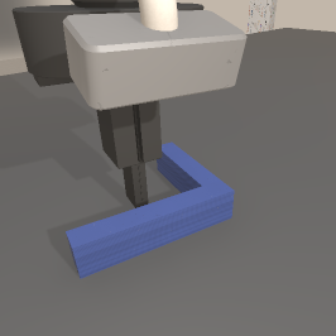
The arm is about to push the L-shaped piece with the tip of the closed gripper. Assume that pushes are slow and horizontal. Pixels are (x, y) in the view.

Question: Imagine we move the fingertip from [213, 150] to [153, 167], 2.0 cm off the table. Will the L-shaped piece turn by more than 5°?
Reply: Yes.
